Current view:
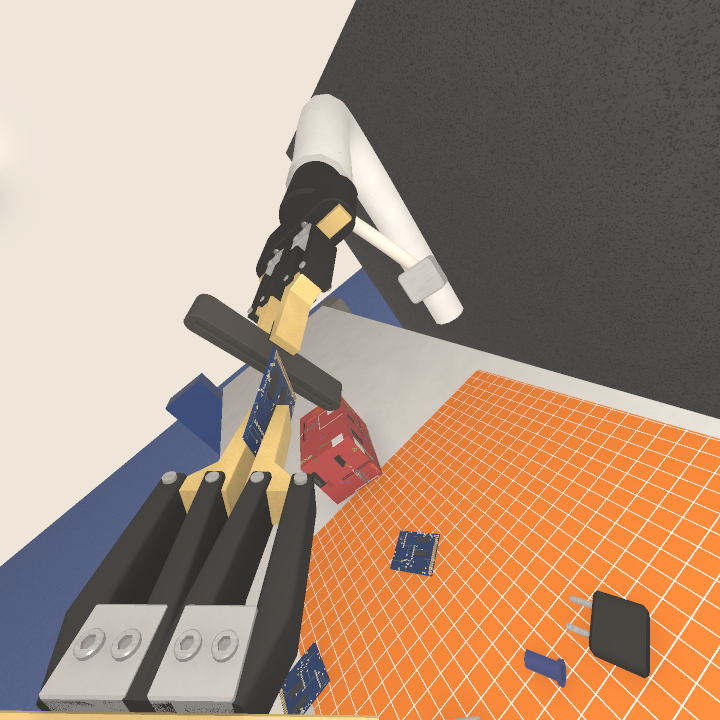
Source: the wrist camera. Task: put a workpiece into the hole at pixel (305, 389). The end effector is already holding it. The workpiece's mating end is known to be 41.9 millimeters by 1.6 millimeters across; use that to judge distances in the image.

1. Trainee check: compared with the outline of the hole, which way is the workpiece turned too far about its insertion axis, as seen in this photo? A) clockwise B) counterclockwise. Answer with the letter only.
A
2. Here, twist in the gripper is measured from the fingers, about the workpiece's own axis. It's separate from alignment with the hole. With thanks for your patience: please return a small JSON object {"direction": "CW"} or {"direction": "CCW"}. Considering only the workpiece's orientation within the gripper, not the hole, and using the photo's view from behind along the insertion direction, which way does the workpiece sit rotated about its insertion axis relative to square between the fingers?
{"direction": "CCW"}
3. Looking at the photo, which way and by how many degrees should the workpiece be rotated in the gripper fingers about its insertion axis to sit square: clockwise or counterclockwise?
clockwise, 6.1°
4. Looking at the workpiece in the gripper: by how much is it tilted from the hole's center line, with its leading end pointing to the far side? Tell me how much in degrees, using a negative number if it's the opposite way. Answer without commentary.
+1.4
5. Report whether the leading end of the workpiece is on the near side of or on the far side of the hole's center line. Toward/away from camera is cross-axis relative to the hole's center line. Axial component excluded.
Near side
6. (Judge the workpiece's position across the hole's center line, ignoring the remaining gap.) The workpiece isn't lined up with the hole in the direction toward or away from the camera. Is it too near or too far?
Too near
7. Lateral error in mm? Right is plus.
-12 mm
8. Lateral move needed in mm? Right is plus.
12 mm
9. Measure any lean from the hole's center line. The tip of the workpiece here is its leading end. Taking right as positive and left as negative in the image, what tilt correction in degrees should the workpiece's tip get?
-1.8°
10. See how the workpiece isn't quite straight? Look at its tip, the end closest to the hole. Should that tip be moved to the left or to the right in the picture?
Left
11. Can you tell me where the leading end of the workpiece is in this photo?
x=285, y=374
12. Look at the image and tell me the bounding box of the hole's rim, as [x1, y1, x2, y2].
[273, 370, 333, 406]
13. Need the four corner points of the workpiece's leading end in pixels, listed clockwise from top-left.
x=273, y=347, x=276, y=347, x=296, y=397, x=293, y=397
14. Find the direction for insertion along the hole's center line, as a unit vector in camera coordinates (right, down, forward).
[0.04, -0.75, 0.66]
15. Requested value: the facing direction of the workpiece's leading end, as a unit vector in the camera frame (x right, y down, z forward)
[0.06, -0.73, 0.68]
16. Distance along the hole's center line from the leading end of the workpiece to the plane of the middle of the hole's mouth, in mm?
3 mm
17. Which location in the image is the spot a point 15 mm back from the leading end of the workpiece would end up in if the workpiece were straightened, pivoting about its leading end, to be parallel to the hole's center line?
x=280, y=397
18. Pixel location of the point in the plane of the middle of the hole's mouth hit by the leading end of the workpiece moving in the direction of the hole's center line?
x=286, y=370
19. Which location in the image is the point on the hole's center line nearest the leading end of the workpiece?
x=304, y=393
